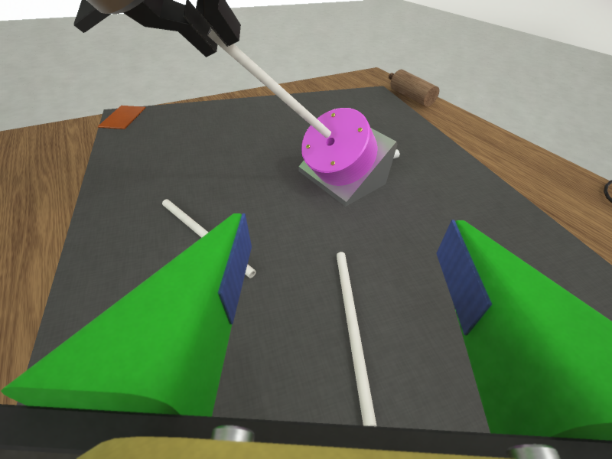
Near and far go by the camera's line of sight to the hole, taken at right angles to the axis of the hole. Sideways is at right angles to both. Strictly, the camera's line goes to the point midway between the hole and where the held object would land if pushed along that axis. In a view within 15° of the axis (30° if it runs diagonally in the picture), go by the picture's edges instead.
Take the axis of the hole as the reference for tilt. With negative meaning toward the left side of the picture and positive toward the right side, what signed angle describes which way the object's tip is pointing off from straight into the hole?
+12°
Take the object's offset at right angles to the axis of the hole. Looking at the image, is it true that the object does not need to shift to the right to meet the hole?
Yes
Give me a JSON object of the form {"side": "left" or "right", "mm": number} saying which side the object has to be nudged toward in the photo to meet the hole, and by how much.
{"side": "left", "mm": 2}
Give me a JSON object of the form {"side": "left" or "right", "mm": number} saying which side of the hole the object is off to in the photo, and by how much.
{"side": "right", "mm": 2}
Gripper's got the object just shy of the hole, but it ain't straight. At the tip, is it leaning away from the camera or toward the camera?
Toward
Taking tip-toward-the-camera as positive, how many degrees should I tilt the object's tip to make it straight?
-15 degrees
